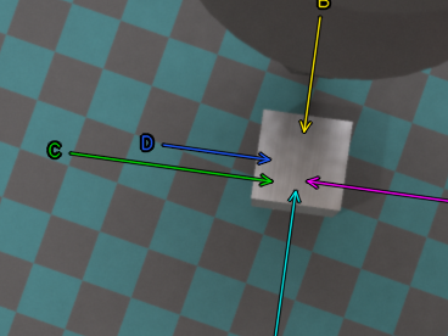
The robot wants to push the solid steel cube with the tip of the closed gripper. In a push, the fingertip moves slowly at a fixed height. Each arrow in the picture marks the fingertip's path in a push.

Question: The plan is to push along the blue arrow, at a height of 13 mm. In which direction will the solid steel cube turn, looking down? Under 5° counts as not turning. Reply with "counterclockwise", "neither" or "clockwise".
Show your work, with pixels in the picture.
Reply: The push goes from [163, 144] to [269, 159].
In the picture, it goes mostly right.
The center of mass is at [299, 166].
The push's line passes through the center of mass.
Pushing right, through the center of mass, slides it with almost no turn.
Answer: neither
